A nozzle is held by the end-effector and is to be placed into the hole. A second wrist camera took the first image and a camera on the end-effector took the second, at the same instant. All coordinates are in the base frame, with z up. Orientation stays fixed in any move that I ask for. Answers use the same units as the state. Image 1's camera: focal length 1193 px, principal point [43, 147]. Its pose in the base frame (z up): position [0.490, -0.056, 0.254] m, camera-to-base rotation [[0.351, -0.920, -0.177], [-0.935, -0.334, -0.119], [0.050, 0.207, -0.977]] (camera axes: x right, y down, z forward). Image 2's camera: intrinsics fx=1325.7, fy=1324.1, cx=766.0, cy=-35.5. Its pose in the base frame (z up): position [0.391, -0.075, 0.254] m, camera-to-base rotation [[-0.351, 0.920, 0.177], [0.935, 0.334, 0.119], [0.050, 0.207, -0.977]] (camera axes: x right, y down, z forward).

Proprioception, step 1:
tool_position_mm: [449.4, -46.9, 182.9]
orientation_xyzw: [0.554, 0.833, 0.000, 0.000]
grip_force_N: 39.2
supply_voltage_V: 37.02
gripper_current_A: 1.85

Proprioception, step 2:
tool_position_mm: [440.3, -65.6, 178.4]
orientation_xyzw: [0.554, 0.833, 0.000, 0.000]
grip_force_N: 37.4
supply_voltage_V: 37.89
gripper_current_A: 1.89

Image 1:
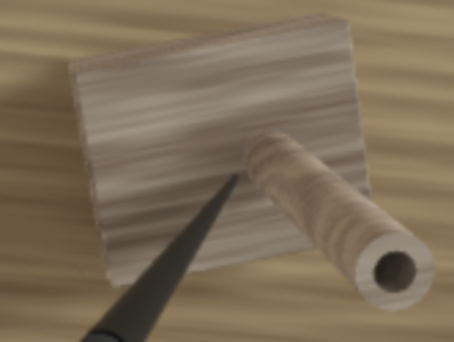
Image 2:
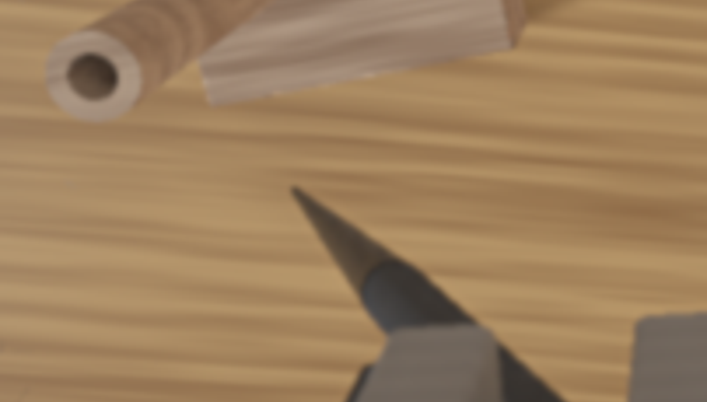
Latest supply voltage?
37.89 V
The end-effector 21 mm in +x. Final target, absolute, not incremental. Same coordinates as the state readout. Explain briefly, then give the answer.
Now at [440.3, -65.6, 178.4]
Move by [21.0, 0.0, 0.0]
x: 440.3 + 21.0 = 461.3
y: -65.6 + 0.0 = -65.6
z: 178.4 + 0.0 = 178.4
Final answer: [461.3, -65.6, 178.4]
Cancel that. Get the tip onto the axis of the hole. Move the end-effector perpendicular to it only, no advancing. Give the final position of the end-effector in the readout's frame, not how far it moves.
[435.1, -93.0, 178.4]
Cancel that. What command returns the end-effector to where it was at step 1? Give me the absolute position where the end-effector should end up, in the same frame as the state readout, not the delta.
[449.4, -46.9, 182.9]
